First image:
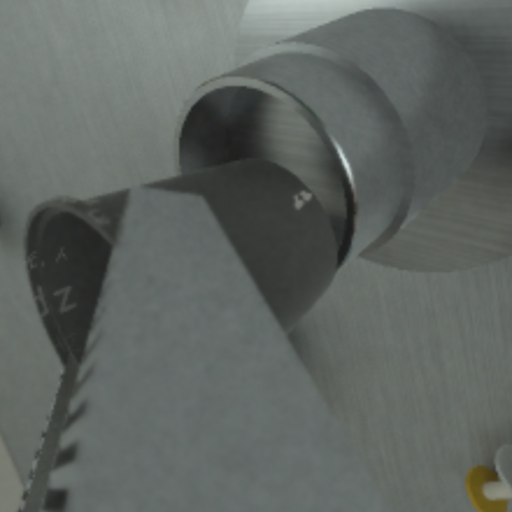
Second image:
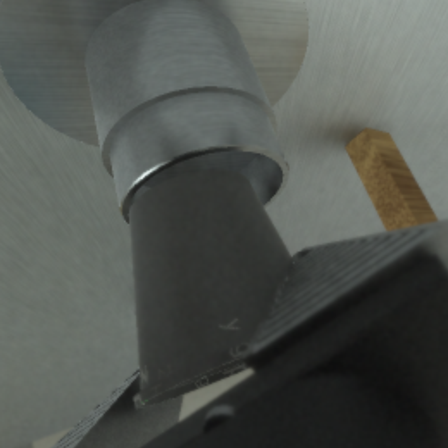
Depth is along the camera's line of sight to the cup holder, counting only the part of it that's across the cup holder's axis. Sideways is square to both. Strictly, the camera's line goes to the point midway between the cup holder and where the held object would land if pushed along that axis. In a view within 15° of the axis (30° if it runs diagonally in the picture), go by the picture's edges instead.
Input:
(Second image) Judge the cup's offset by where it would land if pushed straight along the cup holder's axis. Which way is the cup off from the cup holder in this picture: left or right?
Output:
left

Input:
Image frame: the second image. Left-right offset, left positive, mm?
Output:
5.0 mm

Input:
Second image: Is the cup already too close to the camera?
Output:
Yes

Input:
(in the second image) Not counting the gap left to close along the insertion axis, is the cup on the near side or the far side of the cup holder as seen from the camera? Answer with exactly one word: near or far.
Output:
near

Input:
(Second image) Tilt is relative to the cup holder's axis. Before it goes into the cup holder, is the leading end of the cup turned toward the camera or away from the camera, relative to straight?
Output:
toward
